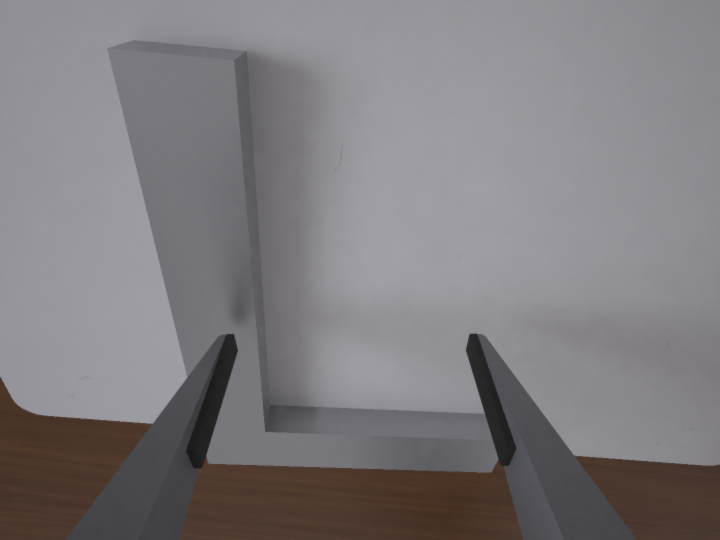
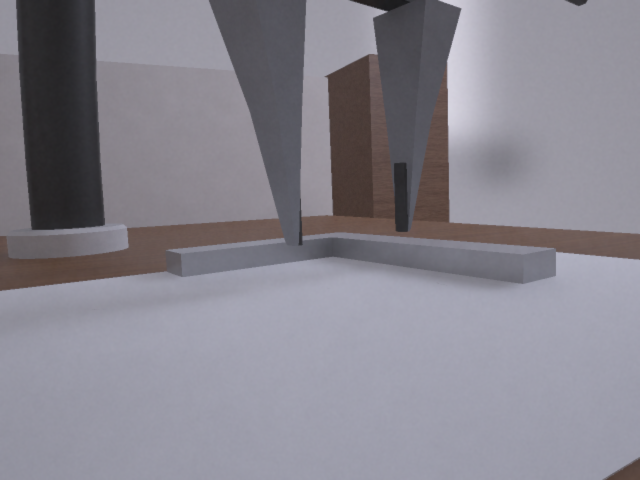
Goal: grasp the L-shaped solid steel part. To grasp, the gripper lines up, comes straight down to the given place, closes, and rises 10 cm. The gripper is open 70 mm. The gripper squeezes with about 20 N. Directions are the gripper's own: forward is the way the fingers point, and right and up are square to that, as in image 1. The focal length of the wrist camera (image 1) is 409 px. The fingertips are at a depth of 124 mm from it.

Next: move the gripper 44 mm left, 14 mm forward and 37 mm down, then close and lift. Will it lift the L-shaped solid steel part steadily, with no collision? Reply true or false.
true
